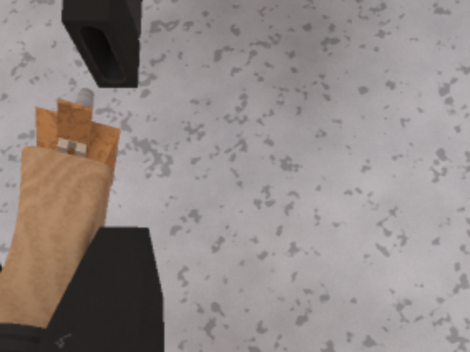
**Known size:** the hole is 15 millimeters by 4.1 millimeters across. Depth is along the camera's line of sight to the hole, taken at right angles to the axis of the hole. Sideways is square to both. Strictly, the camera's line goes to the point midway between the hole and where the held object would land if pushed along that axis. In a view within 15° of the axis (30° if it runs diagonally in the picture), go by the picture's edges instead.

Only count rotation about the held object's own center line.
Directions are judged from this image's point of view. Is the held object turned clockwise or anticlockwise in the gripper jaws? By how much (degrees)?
clockwise, 20.3°
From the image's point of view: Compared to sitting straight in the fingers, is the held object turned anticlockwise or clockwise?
clockwise
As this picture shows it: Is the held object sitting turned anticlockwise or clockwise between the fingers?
clockwise
